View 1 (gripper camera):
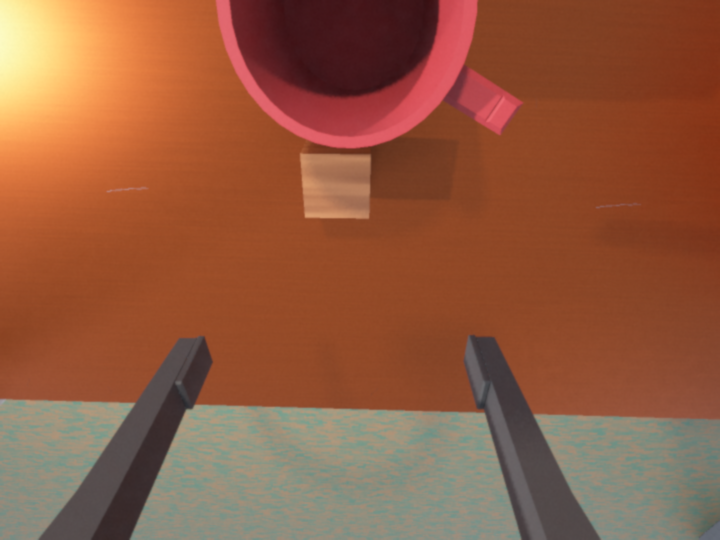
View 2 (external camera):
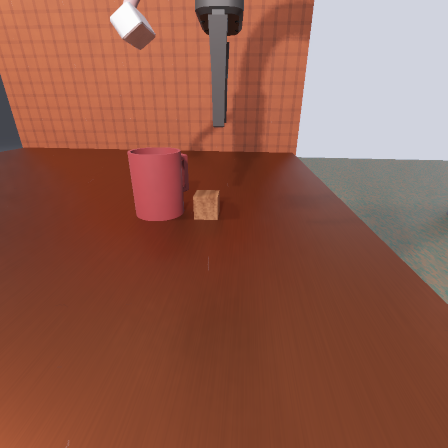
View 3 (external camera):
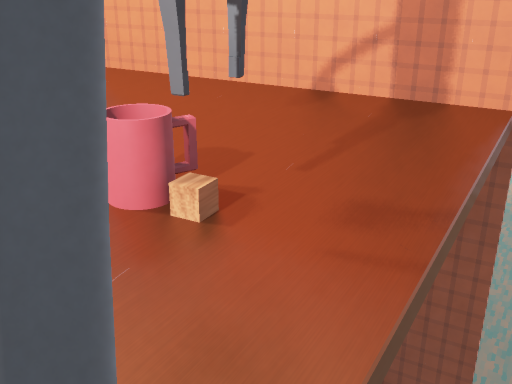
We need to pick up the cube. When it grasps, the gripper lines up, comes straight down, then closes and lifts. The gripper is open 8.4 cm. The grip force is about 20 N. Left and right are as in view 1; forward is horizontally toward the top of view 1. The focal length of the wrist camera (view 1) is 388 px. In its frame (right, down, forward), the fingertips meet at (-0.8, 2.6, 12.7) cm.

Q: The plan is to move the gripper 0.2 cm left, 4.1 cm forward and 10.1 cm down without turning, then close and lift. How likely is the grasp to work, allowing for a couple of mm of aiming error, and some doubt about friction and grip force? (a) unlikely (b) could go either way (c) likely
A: a

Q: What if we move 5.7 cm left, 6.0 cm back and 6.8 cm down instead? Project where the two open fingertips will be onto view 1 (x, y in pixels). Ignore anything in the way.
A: (172, 336) and (321, 335)

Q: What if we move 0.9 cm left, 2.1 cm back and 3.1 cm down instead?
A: (222, 330) and (420, 329)

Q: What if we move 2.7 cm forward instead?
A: (189, 282) and (479, 280)

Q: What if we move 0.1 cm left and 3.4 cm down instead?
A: (235, 286) and (445, 285)
